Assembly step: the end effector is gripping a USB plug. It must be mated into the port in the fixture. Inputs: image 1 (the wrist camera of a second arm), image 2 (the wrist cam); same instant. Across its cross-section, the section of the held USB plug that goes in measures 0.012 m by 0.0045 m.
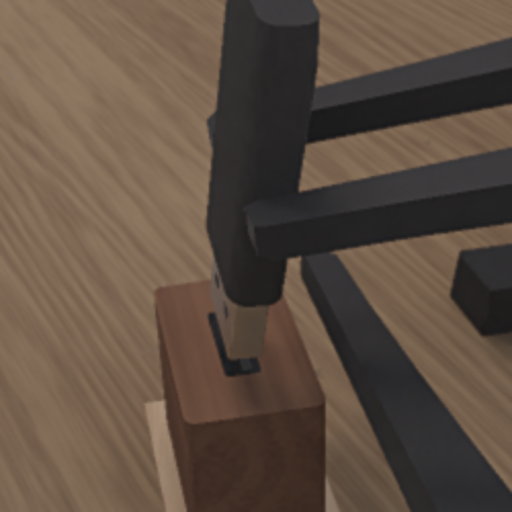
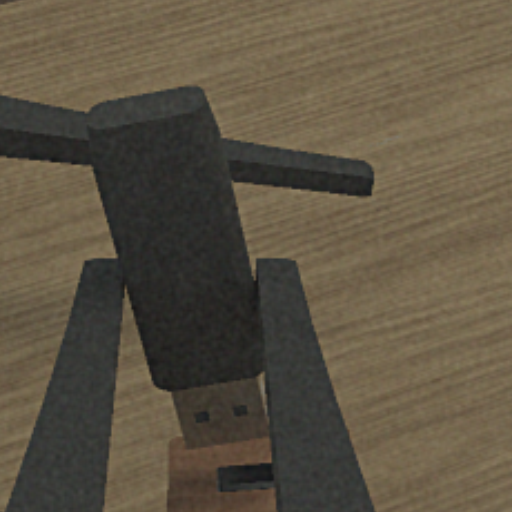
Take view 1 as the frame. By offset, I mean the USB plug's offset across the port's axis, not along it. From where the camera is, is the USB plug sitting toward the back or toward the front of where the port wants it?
front

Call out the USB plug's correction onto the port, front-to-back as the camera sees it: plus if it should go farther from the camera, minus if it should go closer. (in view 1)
+4.1 mm

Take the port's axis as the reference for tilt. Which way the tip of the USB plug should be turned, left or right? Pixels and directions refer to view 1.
It should be turned to the right.

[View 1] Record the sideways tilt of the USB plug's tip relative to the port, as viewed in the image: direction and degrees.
Left, 7°

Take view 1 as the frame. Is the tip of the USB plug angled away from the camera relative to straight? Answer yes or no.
yes

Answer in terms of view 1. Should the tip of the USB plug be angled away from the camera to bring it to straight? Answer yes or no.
no

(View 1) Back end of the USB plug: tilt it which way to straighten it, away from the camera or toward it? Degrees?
Away from the camera, 6°
